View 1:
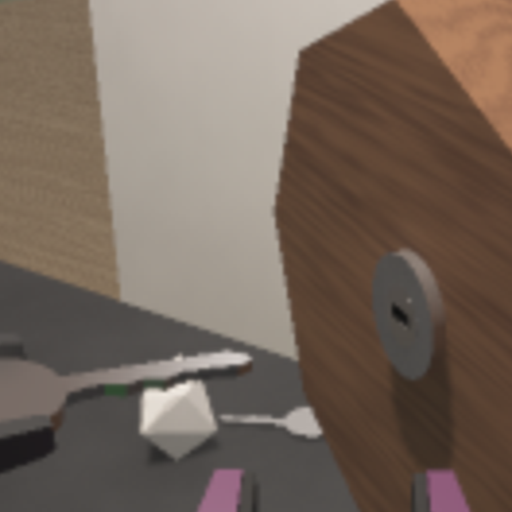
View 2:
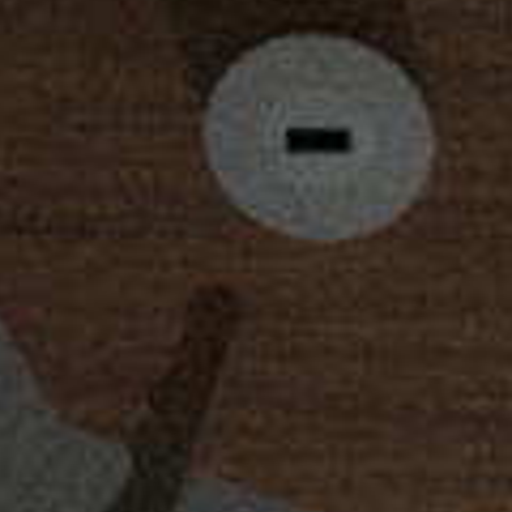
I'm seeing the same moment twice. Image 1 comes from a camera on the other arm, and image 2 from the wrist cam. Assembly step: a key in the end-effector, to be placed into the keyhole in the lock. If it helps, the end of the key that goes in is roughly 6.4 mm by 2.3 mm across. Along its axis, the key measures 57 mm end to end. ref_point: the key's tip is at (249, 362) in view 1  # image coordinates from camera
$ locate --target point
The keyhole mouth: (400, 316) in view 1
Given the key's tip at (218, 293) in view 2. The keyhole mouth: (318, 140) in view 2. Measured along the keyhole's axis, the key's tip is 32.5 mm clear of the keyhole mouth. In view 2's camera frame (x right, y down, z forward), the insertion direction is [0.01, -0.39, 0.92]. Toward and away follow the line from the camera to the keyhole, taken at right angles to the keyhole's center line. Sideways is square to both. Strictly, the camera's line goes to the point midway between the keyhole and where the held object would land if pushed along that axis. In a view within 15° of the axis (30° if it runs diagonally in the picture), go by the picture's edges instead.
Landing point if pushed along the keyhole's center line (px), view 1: (412, 327)
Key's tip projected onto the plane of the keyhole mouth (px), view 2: (276, 138)
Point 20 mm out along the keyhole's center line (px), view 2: (289, 230)

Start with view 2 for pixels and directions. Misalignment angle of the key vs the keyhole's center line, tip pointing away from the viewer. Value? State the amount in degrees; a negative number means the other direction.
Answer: -5

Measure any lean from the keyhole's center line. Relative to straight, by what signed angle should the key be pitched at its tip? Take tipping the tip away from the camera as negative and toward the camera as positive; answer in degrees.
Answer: -5°
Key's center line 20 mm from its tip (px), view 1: (136, 380)
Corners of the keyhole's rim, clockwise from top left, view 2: (285, 127), (350, 128), (351, 153), (286, 152)
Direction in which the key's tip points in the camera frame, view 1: [0.88, -0.12, 0.45]
